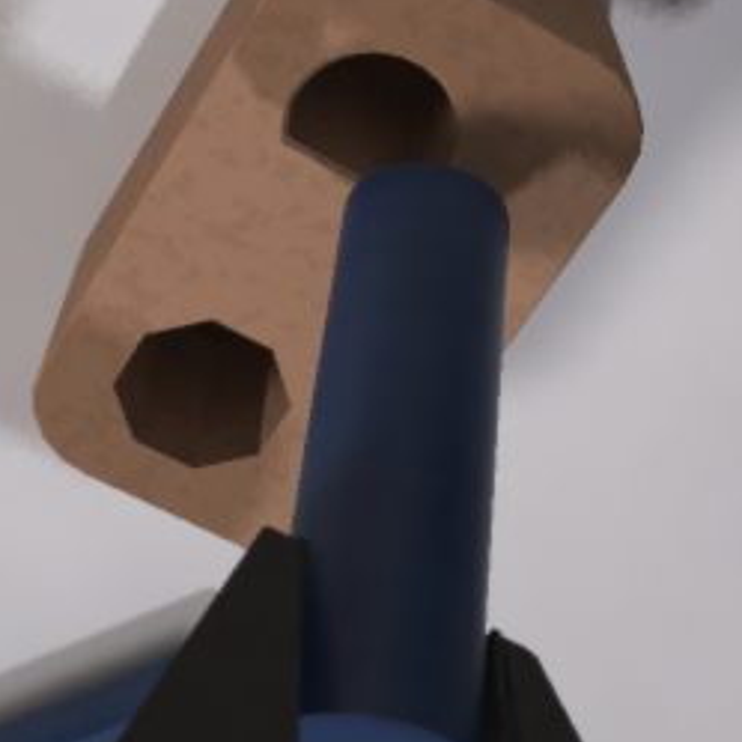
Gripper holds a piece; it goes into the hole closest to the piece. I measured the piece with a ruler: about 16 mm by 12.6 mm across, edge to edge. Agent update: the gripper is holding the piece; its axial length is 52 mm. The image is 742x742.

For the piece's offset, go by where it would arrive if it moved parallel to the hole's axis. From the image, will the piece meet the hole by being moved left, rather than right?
Yes
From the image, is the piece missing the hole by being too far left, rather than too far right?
No
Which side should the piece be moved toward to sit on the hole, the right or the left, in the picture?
left
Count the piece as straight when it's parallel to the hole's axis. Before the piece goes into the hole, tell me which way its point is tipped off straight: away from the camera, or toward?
Toward
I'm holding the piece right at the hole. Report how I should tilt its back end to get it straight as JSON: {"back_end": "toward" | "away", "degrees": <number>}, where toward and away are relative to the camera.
{"back_end": "toward", "degrees": 19}
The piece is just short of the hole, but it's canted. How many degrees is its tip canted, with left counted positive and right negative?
-6°
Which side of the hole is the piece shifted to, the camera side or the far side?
The far side, 7.0 mm.
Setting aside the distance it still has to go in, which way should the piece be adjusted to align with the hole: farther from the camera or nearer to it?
Nearer
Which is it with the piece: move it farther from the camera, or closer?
Move it closer to the camera, 7.0 mm.
